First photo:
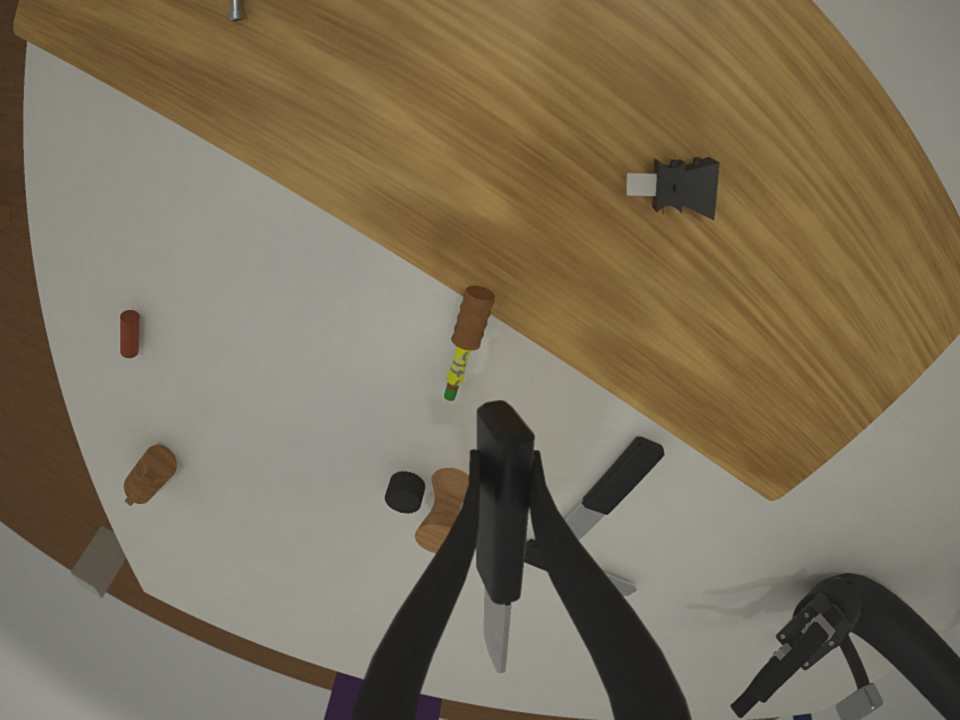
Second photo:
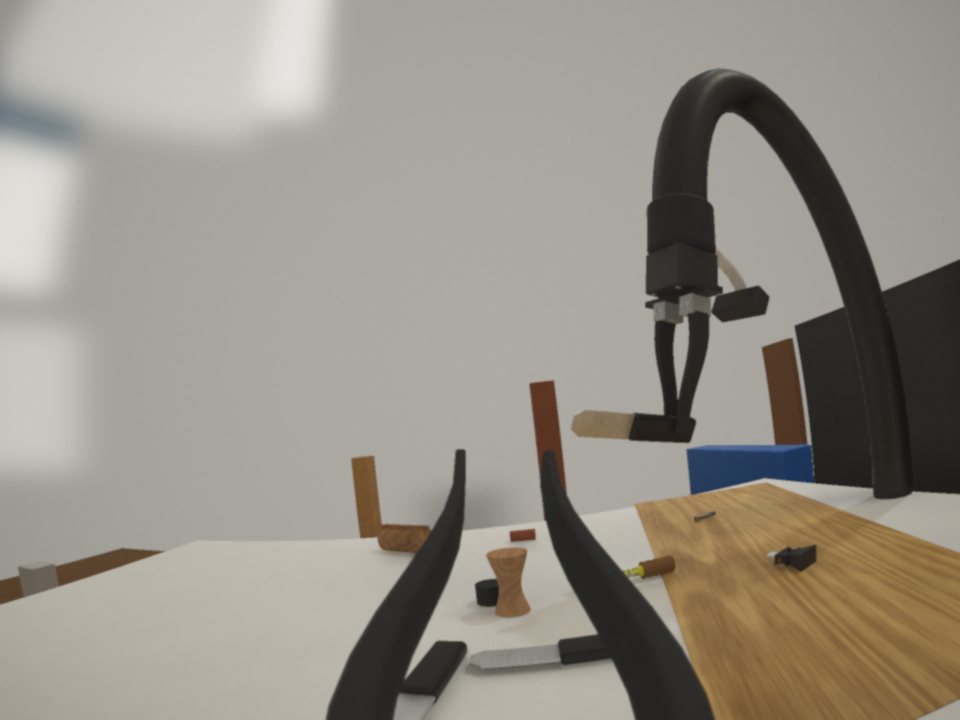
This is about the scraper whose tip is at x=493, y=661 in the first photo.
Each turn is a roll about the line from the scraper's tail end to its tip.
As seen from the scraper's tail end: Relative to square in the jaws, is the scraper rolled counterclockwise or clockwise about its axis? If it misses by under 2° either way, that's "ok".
counterclockwise

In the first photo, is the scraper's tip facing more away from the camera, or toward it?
away

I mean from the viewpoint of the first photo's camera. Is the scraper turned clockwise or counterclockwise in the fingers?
counterclockwise

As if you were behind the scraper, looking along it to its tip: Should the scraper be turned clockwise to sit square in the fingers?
yes
